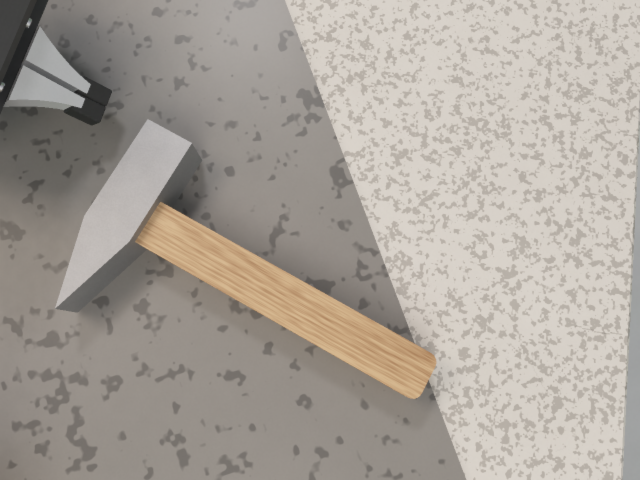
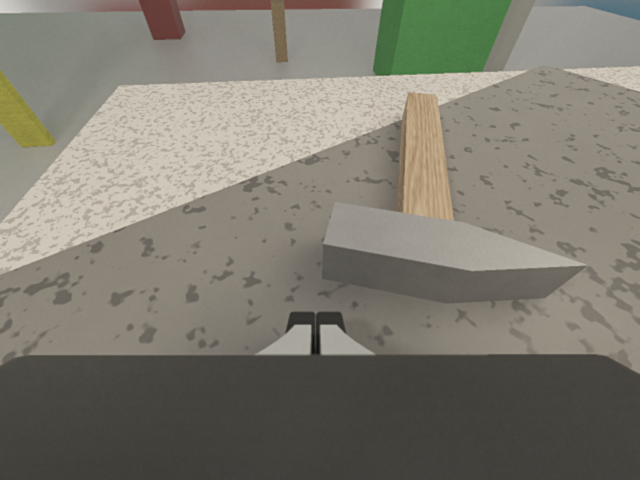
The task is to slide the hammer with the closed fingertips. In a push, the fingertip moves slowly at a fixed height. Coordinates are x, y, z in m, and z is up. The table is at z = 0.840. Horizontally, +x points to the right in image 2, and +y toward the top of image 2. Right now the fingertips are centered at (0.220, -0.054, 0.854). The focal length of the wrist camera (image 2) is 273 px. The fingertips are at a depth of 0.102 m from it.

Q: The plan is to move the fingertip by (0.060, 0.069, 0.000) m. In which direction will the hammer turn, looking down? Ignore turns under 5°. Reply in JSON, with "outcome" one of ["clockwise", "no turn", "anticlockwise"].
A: {"outcome": "clockwise"}

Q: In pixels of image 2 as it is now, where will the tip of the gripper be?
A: (428, 206)
